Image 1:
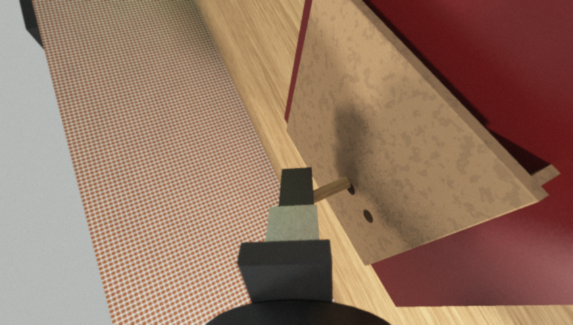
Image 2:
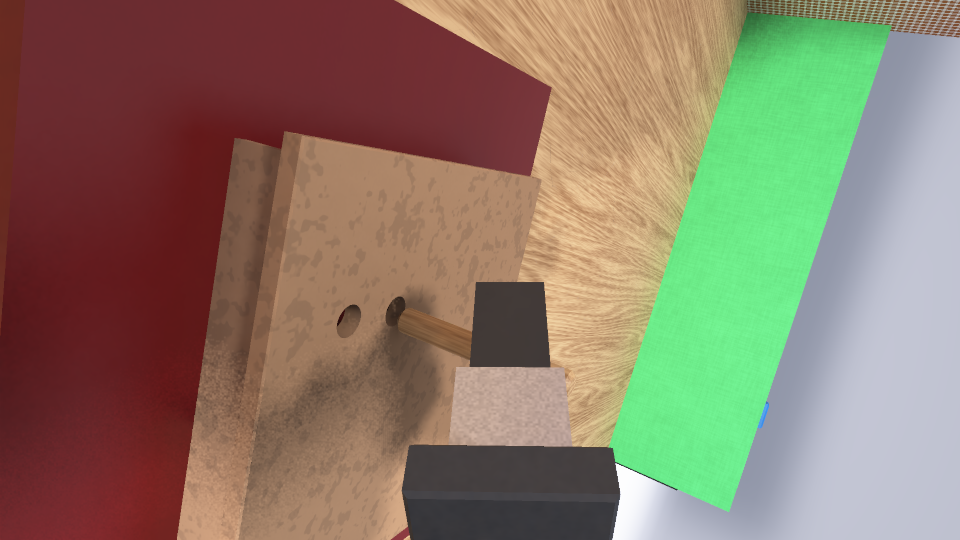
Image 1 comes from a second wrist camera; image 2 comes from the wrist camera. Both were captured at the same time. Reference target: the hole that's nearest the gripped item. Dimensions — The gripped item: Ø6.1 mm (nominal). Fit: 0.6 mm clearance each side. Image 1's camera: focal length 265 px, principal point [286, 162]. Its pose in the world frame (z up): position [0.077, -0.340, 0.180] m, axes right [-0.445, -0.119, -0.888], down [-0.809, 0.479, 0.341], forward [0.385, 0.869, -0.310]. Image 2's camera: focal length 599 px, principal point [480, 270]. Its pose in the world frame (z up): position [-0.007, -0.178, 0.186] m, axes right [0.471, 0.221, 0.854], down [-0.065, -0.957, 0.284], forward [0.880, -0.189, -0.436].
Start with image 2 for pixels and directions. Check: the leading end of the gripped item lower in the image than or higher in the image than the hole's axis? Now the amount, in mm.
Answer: Lower, 1.0 mm

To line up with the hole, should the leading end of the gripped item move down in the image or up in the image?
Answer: Up

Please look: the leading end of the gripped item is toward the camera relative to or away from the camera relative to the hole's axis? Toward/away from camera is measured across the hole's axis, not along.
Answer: Away

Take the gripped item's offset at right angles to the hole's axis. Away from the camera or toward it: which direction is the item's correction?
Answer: Toward the camera.
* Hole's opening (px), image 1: [350, 188]
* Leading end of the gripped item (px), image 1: [348, 181]
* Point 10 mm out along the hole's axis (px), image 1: [334, 195]
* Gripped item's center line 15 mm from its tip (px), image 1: [323, 192]
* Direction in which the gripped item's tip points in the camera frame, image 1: [0.89, -0.34, 0.31]
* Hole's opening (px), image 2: [395, 311]
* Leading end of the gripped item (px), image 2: [402, 318]
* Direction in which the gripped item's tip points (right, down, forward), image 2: [-0.85, -0.28, 0.44]
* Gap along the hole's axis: 0.2 mm
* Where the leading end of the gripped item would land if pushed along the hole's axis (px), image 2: [402, 318]
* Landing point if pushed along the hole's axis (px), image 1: [348, 181]
